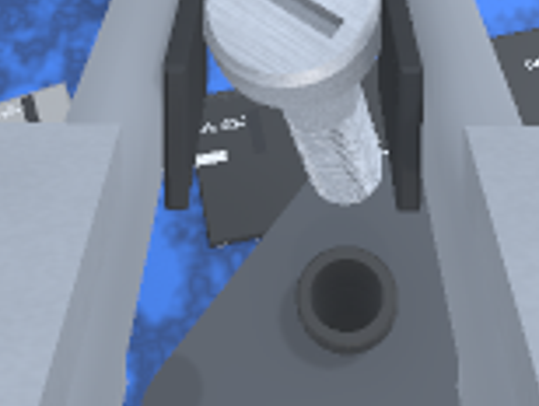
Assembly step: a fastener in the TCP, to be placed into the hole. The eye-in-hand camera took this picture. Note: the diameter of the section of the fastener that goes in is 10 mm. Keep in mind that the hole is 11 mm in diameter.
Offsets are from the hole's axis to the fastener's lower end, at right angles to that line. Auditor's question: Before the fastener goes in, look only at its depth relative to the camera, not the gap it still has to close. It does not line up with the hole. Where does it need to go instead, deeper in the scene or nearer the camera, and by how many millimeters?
Nearer the camera, 7 mm
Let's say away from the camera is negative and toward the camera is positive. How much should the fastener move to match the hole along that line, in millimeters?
+7 mm
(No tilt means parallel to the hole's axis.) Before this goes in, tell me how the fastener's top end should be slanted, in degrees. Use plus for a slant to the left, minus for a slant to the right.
-5°
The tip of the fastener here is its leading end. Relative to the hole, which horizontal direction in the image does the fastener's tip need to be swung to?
Left
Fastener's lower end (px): (345, 169)
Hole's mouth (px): (346, 295)
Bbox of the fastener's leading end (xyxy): [309, 135, 382, 205]
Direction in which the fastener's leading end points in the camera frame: [0.16, 0.50, 0.85]
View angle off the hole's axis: 16°
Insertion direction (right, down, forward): [0.07, 0.51, 0.86]
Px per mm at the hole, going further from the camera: 6.7
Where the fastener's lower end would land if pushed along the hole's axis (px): (350, 249)
